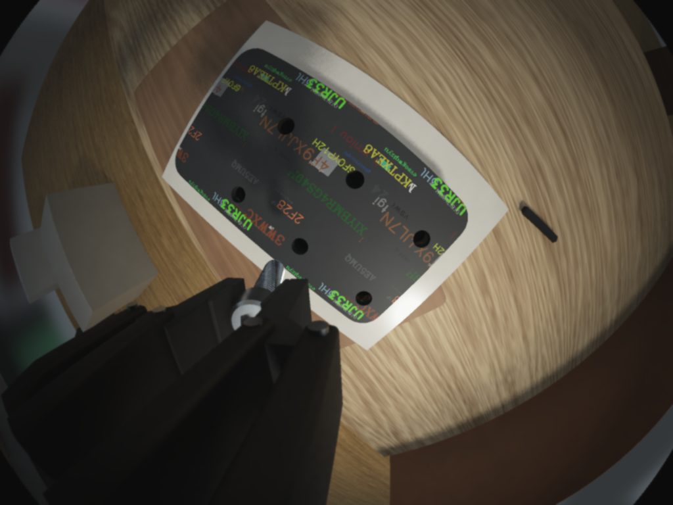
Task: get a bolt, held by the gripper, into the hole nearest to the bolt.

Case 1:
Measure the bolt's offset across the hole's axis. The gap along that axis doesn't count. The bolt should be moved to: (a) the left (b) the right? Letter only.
b

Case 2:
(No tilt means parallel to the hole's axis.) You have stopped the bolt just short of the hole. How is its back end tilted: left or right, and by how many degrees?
Right, 13°

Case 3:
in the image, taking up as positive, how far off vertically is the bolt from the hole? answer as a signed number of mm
-1.3 mm

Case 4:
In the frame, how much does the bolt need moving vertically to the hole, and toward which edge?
1.3 mm, toward the top edge
